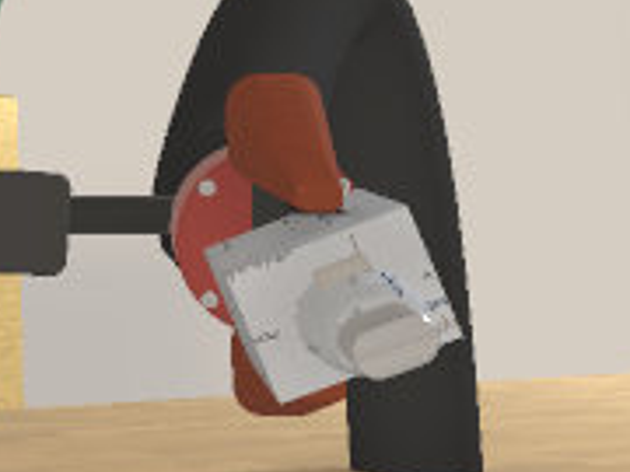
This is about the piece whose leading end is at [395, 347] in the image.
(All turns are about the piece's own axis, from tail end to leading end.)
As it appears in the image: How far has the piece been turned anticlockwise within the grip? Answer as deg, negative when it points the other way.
21.2
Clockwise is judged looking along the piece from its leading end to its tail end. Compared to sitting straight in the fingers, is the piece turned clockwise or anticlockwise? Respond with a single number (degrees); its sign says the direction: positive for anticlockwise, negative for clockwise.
21.2
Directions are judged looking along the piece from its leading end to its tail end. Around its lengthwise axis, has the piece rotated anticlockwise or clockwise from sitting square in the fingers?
Anticlockwise
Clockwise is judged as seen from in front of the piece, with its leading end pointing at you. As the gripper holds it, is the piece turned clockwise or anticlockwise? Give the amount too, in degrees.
Anticlockwise, 21.2°
